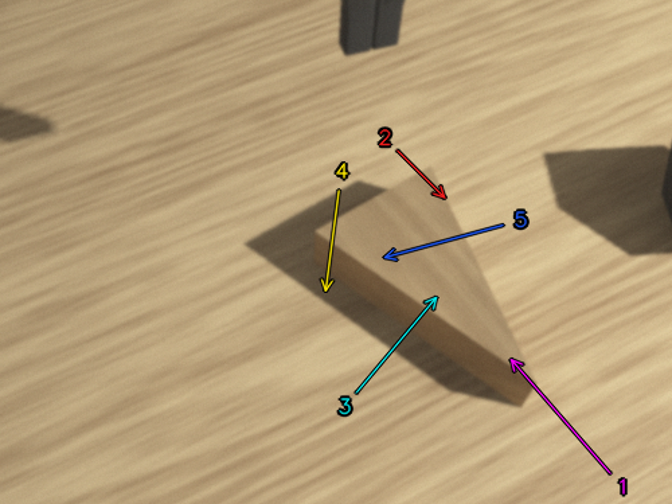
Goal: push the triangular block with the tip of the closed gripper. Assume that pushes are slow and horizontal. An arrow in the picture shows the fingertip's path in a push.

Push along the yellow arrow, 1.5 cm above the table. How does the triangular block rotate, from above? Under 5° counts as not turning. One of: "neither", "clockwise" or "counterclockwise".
counterclockwise
